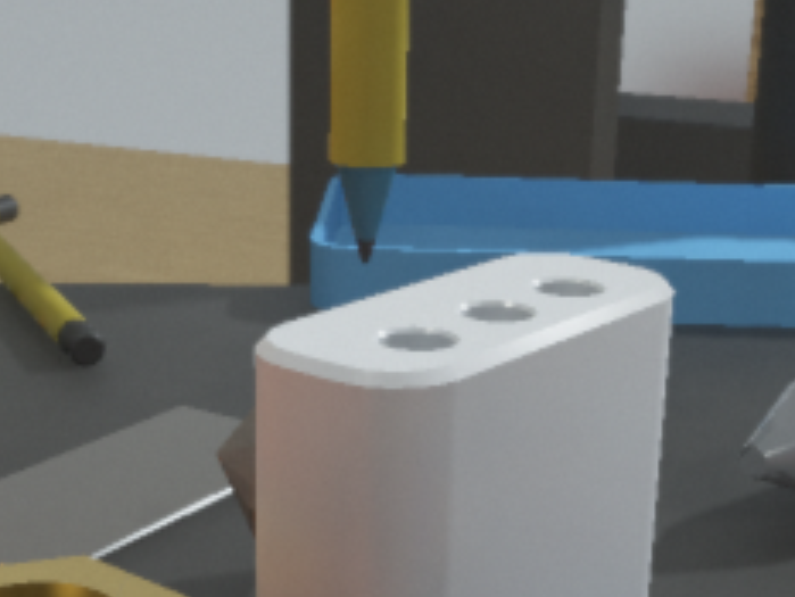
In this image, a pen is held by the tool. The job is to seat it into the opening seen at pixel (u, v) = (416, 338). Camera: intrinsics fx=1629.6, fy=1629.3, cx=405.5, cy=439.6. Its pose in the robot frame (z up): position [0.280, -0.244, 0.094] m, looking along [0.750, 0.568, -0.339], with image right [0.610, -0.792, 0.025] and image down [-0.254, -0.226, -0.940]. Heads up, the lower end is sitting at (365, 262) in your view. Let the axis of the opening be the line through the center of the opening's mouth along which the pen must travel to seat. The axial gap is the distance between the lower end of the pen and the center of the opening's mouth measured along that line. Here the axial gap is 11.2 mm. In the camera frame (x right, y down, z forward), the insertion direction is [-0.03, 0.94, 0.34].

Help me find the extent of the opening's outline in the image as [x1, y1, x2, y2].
[377, 327, 455, 349]
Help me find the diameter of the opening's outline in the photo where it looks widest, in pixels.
78 px
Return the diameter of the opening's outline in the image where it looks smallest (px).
22 px
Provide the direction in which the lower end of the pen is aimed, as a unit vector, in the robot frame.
[0.00, 0.00, -1.00]
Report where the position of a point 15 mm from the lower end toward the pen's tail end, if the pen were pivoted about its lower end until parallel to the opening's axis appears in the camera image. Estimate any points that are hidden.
(367, 142)
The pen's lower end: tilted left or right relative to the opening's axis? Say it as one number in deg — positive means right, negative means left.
0
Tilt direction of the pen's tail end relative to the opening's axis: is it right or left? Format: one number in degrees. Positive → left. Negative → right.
0
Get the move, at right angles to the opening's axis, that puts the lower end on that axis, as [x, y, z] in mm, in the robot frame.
[8.3, -2.1, 0.0]
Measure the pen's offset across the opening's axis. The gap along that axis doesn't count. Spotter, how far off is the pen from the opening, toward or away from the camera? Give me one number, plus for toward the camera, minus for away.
+5.3 mm
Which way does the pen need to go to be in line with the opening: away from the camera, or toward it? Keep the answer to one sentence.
It needs to go away from the camera.
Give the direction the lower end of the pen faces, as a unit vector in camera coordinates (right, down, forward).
[-0.03, 0.94, 0.34]
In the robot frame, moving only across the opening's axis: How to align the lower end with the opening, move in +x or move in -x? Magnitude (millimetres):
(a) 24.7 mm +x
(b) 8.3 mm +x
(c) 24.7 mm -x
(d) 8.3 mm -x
b
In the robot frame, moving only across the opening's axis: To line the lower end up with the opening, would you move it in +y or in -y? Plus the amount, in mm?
-y, 2.1 mm
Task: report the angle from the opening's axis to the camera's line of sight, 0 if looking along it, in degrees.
74 degrees
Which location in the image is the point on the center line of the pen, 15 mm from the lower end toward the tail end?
(367, 142)
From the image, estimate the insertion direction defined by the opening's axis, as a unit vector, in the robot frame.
[0.00, 0.00, -1.00]
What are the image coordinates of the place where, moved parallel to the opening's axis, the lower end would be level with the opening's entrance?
(363, 348)
